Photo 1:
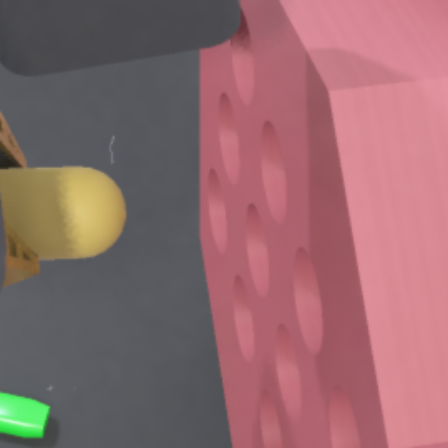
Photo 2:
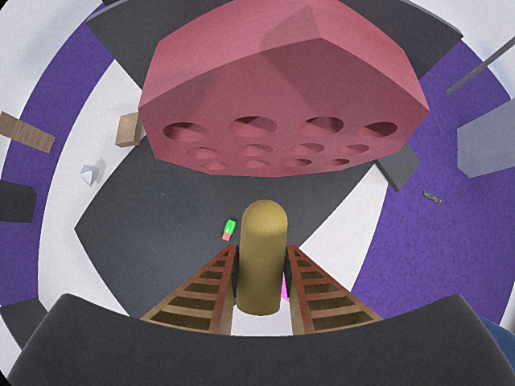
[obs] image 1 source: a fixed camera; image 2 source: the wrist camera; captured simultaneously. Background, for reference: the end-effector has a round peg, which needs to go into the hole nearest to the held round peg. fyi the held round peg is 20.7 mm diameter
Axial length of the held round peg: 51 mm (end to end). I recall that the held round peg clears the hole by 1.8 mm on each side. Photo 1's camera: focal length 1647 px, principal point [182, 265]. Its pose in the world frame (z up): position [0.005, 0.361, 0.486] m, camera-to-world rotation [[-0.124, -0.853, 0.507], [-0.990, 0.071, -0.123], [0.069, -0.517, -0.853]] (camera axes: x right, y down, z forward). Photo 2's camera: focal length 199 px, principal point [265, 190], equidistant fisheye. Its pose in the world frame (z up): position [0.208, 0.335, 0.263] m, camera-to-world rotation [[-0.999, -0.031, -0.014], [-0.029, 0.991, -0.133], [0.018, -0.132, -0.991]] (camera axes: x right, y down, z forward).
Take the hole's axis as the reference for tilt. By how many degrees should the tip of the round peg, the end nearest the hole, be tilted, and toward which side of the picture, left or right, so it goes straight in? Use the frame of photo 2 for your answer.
7° to the left
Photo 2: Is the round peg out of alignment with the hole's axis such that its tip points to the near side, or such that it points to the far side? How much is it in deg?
Near side, 1°
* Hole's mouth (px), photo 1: [273, 172]
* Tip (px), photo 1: [125, 210]
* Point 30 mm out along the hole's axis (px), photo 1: [145, 188]
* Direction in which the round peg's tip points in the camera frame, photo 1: [1.00, -0.04, 0.09]
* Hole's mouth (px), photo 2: [252, 127]
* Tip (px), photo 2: [266, 200]
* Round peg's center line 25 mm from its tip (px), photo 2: [262, 254]
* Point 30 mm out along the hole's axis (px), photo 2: [254, 188]
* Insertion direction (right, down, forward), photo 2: [-0.04, -0.99, 0.13]
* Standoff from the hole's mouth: 3.57 cm
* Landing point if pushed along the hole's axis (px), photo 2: [263, 127]
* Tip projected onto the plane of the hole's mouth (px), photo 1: [278, 191]
